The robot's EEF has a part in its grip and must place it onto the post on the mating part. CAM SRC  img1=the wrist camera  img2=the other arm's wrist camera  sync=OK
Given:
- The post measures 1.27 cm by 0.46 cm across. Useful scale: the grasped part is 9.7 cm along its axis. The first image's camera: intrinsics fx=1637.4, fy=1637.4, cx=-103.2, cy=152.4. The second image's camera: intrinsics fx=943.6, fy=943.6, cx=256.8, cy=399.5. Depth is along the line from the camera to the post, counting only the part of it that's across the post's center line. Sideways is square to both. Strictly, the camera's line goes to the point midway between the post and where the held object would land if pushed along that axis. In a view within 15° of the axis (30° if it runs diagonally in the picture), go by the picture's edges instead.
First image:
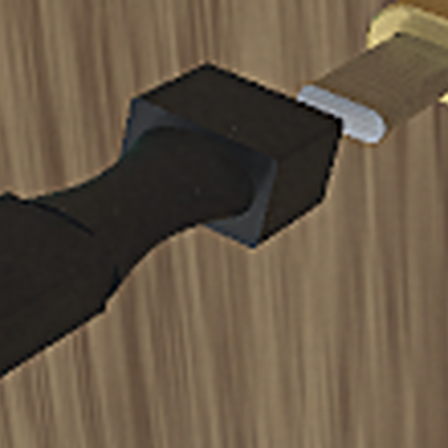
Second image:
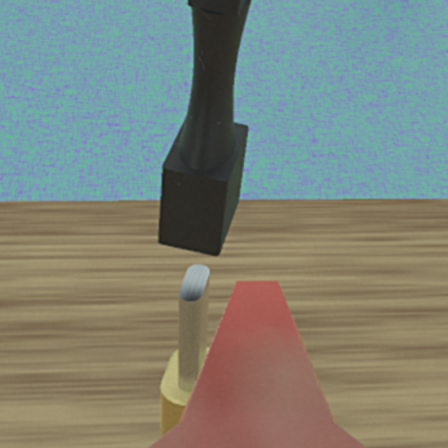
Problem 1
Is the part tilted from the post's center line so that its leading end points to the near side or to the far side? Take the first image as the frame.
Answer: Far side
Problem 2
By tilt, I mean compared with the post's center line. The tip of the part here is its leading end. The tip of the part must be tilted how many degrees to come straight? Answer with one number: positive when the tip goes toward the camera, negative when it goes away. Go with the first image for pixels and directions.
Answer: +4°
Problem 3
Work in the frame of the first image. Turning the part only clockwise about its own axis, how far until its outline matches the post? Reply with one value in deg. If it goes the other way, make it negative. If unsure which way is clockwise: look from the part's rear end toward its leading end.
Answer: -1
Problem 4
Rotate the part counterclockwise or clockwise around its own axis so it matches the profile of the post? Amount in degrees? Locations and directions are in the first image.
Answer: Counterclockwise, 1°
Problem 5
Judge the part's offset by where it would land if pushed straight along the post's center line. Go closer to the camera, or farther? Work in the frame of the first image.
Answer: Closer.
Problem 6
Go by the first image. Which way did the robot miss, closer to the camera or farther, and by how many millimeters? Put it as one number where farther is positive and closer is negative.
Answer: +2.7 mm
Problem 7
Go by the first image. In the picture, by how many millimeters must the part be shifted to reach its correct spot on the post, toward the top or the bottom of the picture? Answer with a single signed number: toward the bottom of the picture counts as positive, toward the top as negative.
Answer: +3.2 mm
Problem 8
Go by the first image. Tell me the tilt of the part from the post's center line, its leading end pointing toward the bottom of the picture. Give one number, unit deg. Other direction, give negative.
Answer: 1
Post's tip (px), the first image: (340, 114)
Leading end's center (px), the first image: (263, 132)
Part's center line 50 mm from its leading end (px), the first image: (30, 265)
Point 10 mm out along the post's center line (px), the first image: (300, 139)
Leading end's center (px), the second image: (199, 221)
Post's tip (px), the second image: (194, 282)
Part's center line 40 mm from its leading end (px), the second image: (218, 25)
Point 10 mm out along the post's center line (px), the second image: (195, 241)
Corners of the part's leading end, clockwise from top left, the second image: (182, 187), (240, 199), (218, 258), (156, 244)
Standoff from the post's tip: 11.9 mm
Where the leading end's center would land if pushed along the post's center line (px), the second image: (198, 270)
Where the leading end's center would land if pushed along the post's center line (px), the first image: (311, 102)
